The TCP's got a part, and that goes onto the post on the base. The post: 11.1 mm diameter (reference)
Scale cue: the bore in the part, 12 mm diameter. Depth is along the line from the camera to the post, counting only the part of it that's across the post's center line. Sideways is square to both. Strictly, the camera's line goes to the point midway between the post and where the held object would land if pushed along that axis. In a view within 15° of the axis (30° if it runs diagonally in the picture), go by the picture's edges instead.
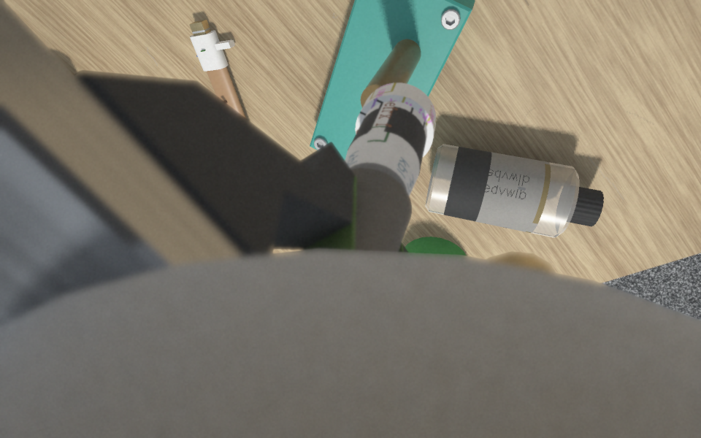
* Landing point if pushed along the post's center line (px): (409, 95)
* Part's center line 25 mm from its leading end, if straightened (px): (375, 166)
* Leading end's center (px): (398, 119)
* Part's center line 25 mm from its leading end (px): (382, 165)
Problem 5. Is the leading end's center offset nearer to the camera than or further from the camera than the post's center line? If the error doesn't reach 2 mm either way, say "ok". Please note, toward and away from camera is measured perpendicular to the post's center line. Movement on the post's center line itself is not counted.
Nearer
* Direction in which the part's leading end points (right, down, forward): [0.23, -0.61, 0.76]
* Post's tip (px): (377, 102)
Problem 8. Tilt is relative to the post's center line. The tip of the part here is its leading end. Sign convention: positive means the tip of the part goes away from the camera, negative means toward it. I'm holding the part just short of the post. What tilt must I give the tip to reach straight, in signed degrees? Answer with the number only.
-3
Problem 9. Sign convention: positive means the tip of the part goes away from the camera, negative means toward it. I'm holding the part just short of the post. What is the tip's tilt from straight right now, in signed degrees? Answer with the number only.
3
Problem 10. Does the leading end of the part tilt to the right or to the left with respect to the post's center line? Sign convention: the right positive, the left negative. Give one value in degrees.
-3
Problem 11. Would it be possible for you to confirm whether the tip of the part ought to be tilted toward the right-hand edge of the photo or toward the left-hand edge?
It ought to be tilted toward the right-hand edge.
